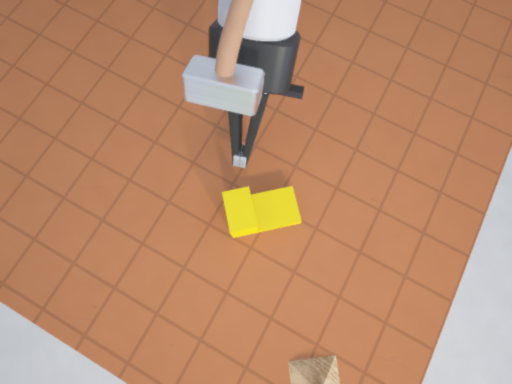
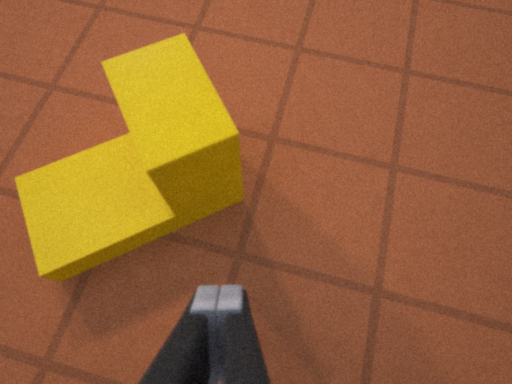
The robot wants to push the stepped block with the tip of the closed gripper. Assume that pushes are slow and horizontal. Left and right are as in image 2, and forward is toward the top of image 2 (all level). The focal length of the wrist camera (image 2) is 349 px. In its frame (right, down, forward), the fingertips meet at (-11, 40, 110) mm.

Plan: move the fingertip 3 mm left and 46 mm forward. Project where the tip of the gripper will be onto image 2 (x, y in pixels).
(218, 185)

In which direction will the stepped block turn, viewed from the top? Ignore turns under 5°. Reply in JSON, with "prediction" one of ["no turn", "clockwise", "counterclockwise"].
{"prediction": "counterclockwise"}

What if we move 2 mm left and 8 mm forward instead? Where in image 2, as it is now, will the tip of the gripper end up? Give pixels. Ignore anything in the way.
(217, 292)
